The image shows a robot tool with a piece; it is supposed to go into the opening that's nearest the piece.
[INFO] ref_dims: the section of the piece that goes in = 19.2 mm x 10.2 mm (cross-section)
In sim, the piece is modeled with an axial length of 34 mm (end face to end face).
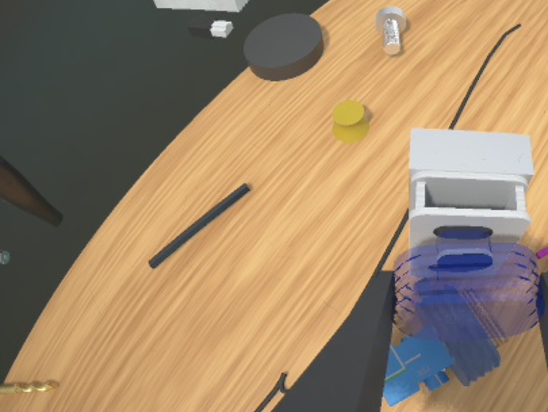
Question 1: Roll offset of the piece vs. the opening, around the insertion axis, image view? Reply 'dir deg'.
ccw 5

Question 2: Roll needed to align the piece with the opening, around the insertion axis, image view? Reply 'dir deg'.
cw 5

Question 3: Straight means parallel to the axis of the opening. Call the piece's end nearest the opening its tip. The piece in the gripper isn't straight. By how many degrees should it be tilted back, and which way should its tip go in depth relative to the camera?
17°, tip toward the camera

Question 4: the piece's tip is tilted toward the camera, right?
no

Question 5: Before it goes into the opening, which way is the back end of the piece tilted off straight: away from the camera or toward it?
The back end is tilted 17° toward the camera.

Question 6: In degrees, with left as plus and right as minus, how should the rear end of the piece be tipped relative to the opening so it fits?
+3°

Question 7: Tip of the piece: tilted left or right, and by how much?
Left by 3°
